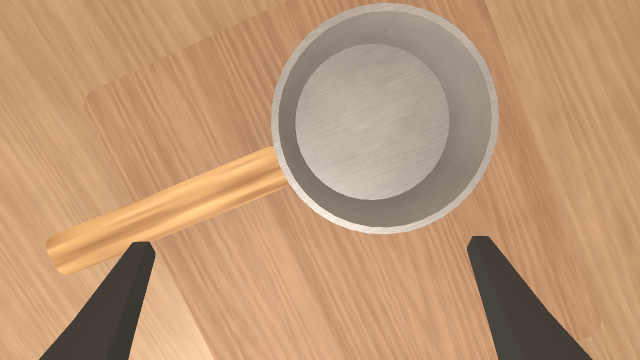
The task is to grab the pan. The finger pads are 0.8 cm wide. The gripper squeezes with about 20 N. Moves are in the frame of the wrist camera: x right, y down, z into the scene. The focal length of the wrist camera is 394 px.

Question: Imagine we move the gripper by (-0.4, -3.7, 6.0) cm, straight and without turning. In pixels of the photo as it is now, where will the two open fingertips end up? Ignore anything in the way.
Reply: (199, 146) and (413, 143)

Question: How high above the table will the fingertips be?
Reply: 4.9 cm

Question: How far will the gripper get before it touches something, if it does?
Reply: All the way

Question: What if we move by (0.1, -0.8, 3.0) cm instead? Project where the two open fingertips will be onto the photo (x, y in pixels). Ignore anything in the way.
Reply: (187, 213) and (442, 209)
